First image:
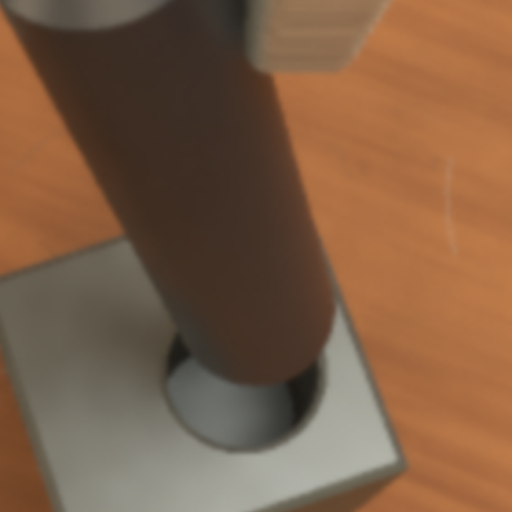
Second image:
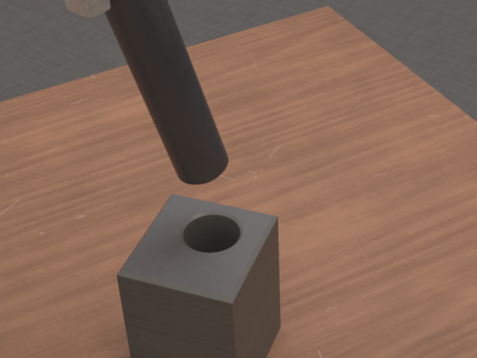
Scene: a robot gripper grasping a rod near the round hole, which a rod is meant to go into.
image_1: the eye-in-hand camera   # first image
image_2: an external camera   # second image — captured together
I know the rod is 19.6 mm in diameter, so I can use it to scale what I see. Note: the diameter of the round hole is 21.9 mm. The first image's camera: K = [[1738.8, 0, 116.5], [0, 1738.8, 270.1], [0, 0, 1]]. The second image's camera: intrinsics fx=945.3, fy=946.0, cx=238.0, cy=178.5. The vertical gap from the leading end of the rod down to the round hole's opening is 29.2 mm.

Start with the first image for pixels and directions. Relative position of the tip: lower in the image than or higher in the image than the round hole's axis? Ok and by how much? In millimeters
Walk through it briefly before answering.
Tip at [259, 316], round hole at [243, 369]
Gap along the axis ≈ 29.2 mm
Pushed straight in, it lands at [242, 361]
Its miss has a component of 8.1 px toward the top of the picture
Scale that way ≈ 6.95 px/mm
Offset = 8.1 / 6.95 = 1.2 mm
So: 1.2 mm higher

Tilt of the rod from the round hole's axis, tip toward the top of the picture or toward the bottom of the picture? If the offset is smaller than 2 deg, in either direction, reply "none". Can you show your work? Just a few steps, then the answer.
Tip at [259, 316]
50 mm back along its center line: [190, 149]
If it were straight, that would be at [300, 204]
The difference has a component of 59.8 px toward the top of the picture
At about 9.75 px/mm, that's 59.8 / 9.75 = 6.1 mm
Its back end leans asin(6.1 / 50) = 7° that way, so its tip points toward the bottom of the picture
So: Down

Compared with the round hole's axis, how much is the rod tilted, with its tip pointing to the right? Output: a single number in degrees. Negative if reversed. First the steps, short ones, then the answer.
Tip at [259, 316]
50 mm back along its center line: [190, 149]
If it were straight, that would be at [300, 204]
The difference has a component of 107.1 px to the left
At about 10.19 px/mm, that's 107.1 / 10.19 = 10.5 mm
Its back end leans asin(10.5 / 50) = 12° that way, so its tip points to the right
So: +12
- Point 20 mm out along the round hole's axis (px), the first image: [253, 340]
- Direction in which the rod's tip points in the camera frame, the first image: [0.21, 0.36, 0.91]
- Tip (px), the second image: [204, 169]
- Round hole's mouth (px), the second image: [211, 231]
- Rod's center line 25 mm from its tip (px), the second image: [182, 117]
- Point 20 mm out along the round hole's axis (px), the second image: [208, 190]
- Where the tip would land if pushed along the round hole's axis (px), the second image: [209, 230]
